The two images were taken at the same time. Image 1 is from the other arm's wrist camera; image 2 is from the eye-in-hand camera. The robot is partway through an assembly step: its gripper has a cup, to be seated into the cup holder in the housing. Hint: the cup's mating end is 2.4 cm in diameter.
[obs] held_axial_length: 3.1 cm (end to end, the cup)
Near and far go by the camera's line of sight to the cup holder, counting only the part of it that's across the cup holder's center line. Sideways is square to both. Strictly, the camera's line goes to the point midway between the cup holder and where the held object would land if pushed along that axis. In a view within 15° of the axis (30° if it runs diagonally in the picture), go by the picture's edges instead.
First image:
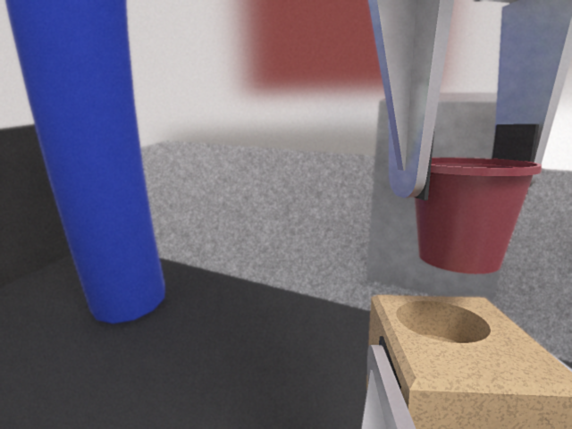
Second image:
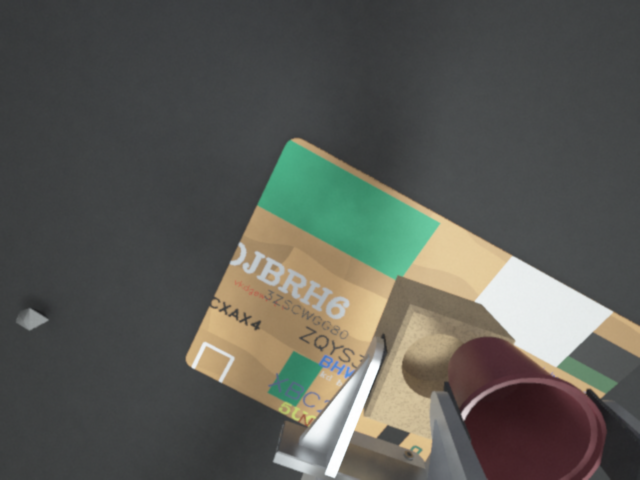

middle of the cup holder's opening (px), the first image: [441, 319]
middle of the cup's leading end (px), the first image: [457, 259]
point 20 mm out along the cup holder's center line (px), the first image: [446, 256]
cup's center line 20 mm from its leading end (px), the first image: [465, 198]
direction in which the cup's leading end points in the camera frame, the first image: [0.00, 0.97, 0.24]
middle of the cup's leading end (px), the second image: [485, 370]
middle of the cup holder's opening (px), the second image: [437, 367]
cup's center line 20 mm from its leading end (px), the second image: [509, 411]
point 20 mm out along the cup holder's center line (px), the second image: [451, 400]
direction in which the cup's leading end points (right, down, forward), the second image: [0.09, -0.24, 0.97]
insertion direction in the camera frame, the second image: [0.07, -0.20, 0.98]
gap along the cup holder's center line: 1.5 cm
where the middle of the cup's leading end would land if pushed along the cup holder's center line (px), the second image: [471, 347]
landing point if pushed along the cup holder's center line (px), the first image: [453, 303]
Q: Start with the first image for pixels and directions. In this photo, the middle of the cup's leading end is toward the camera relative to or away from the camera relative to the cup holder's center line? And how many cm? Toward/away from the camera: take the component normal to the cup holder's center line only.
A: 1.4 cm away
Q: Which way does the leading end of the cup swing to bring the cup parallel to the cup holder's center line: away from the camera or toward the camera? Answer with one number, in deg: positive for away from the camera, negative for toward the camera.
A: -3
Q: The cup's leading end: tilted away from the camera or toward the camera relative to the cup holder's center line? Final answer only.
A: away
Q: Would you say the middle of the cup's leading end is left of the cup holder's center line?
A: no
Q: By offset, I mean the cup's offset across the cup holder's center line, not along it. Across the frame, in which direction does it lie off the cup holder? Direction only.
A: right
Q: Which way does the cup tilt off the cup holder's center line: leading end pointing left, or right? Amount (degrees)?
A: 1 deg left
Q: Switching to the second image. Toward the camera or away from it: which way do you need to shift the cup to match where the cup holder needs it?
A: Away
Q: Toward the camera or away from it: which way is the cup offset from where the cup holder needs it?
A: Toward
